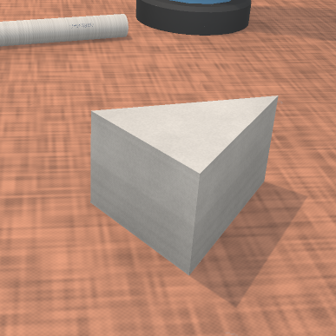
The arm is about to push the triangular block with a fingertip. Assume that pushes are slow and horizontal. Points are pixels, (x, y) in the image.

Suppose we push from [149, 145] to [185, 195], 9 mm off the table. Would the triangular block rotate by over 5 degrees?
No
